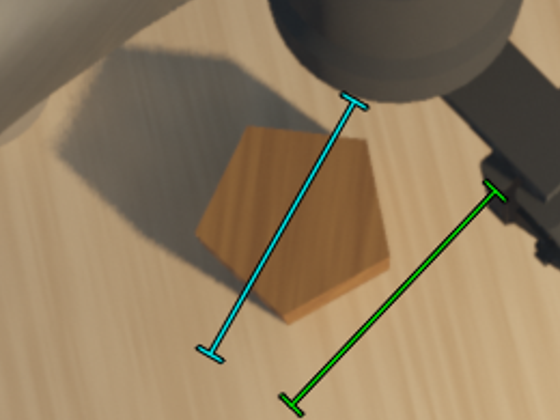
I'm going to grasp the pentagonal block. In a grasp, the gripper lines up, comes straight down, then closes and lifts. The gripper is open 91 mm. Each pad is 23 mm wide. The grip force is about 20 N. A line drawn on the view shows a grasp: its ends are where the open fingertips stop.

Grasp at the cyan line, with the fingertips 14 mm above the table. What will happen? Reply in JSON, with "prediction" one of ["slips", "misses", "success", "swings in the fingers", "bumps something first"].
{"prediction": "success"}
